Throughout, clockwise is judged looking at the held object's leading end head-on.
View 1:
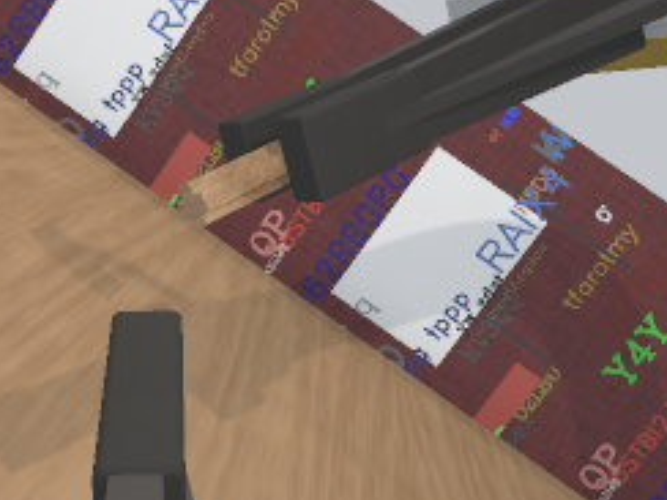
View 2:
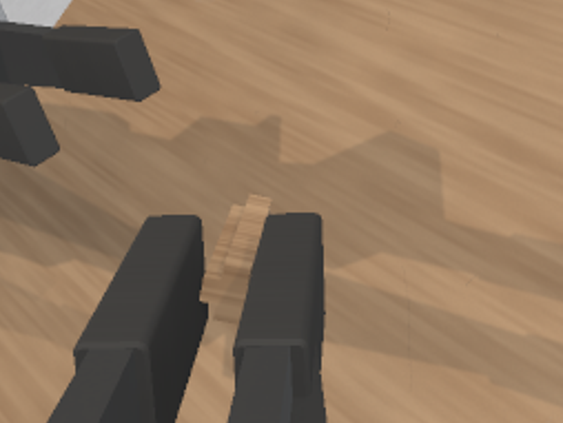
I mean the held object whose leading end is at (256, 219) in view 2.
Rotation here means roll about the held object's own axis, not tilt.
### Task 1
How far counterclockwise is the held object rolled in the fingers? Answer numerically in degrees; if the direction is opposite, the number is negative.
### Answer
14

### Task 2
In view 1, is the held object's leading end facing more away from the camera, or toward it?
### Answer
Toward

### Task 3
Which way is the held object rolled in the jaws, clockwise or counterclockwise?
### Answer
Counterclockwise
